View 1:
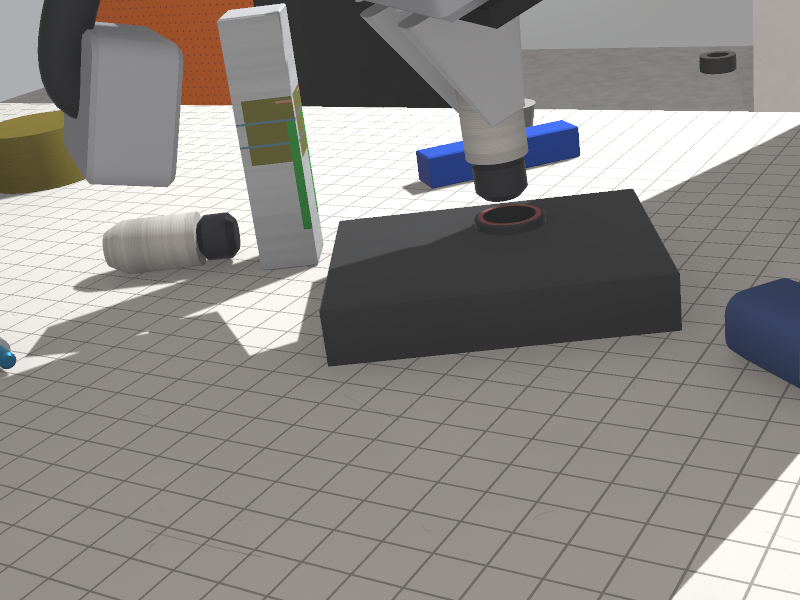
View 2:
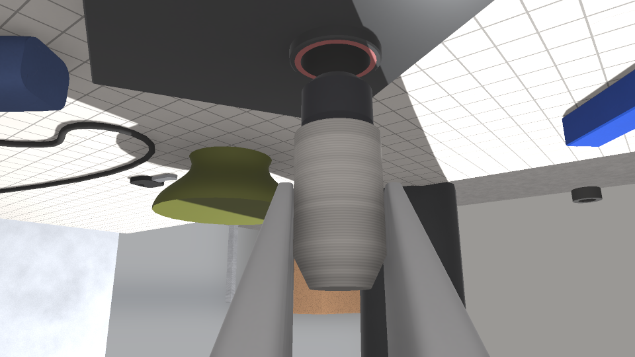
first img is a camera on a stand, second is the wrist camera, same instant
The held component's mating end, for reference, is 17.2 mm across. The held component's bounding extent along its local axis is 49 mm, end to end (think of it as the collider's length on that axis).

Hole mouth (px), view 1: [509, 214]
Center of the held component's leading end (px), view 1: [502, 195]
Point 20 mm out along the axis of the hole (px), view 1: [504, 156]
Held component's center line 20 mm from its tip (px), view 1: [494, 136]
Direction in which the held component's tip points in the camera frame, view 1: [0.17, 0.91, 0.39]
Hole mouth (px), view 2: [335, 62]
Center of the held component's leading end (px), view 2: [336, 84]
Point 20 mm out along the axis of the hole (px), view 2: [336, 136]
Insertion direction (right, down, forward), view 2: [0.00, -0.97, 0.26]
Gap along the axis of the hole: 6.9 mm
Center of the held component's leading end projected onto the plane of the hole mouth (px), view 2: [336, 58]
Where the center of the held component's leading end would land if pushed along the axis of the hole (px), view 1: [504, 215]
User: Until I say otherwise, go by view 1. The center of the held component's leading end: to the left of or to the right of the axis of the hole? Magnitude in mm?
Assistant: Left, 1.6 mm
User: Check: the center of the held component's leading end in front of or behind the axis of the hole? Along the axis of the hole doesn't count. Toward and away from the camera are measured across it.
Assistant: In front
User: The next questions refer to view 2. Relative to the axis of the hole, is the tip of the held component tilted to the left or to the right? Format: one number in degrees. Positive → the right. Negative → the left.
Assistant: 0
